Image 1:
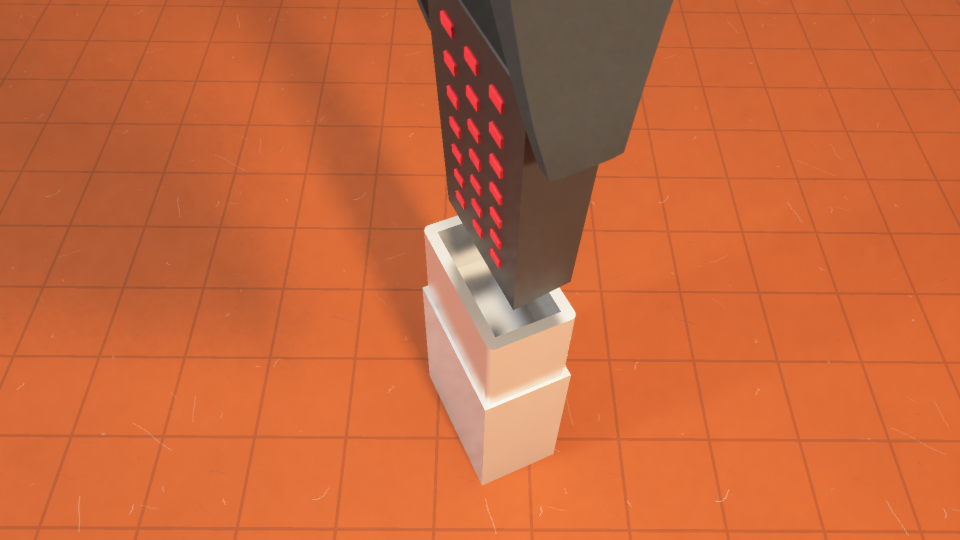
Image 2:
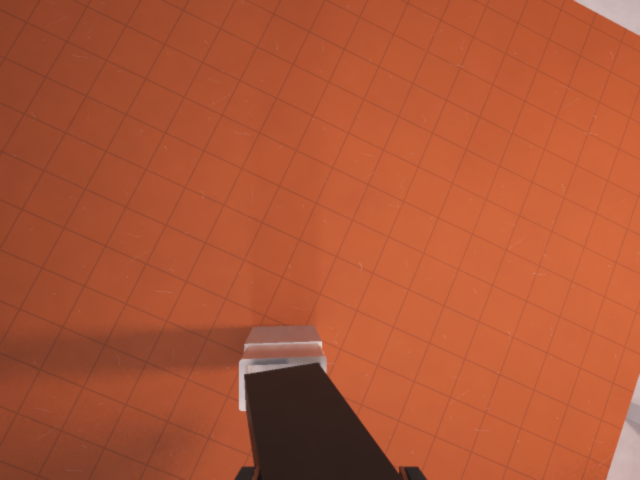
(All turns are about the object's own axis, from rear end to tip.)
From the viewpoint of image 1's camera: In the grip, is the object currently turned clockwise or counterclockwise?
Counterclockwise
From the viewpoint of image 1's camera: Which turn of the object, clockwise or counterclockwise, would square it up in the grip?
Clockwise
